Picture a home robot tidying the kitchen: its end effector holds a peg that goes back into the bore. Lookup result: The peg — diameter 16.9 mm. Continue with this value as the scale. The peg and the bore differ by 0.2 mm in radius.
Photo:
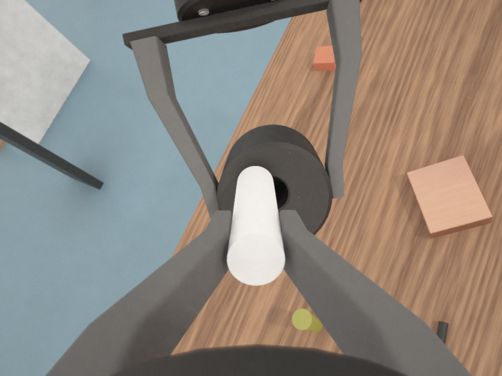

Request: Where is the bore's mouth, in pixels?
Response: [270, 194]

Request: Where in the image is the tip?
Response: [255, 183]

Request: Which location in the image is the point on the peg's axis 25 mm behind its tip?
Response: [255, 201]

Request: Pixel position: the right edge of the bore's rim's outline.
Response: [288, 194]

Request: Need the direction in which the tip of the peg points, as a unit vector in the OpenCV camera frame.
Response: [0.01, -0.30, 0.95]

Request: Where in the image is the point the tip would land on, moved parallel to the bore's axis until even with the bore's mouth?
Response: [255, 180]

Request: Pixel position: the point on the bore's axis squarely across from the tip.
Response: [270, 198]

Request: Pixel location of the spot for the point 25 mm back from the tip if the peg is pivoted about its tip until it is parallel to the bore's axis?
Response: [254, 202]

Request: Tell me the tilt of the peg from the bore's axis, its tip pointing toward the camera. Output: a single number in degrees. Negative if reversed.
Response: -0.5

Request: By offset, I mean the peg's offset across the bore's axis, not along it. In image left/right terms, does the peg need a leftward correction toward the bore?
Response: No

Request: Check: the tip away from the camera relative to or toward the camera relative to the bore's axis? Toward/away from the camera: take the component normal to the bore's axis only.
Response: toward

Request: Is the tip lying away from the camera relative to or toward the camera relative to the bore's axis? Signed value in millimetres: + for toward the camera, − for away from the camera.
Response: 7.2
